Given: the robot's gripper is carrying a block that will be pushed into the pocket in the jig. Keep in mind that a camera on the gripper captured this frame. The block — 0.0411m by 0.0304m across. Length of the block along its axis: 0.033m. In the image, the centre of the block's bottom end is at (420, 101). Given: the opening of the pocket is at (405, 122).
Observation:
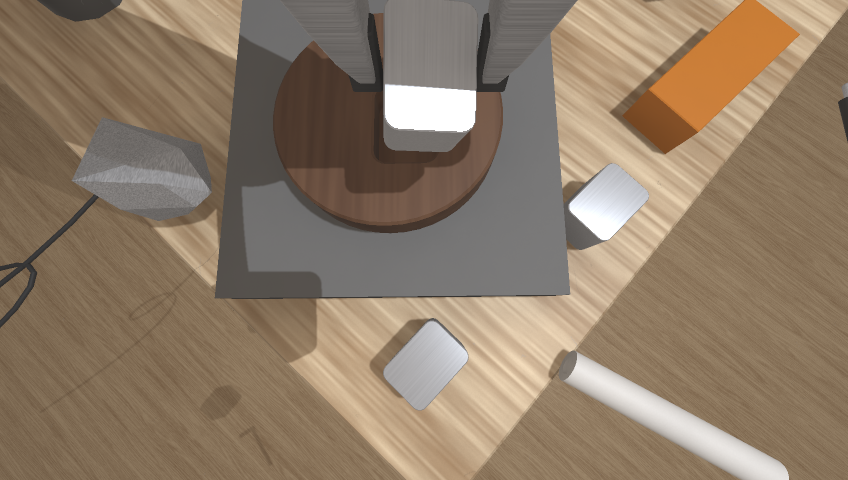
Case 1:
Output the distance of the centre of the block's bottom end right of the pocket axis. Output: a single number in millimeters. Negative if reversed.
8.5

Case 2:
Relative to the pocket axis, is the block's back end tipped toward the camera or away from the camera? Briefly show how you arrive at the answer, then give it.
Bottom at (420, 101)
30 mm back along its center line: (430, 69)
If it were straight, that would be at (415, 46)
The difference has a component of 21.6 px toward the camera
At about 2.71 px/mm, that's 21.6 / 2.71 = 8.0 mm
Its back end leans asin(8.0 / 30) = 15° that way, so its bottom points away from the camera
So: toward

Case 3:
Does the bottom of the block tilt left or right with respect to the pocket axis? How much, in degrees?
left, 7°

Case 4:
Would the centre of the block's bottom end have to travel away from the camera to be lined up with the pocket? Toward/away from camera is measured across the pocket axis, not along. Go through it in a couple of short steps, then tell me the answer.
Bottom at (420, 101), pocket at (405, 122)
Gap along the axis ≈ 41.3 mm
Pushed straight in, it lands at (424, 146)
Its miss has a component of 26.9 px toward the camera
Scale that way ≈ 1.72 px/mm
Offset = 26.9 / 1.72 = 15.6 mm
So: yes

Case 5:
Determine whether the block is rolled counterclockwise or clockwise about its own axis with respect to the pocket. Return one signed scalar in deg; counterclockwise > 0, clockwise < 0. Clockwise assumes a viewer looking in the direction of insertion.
0
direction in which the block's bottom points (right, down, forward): [-0.13, -0.09, 0.99]
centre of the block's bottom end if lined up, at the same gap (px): (395, 70)
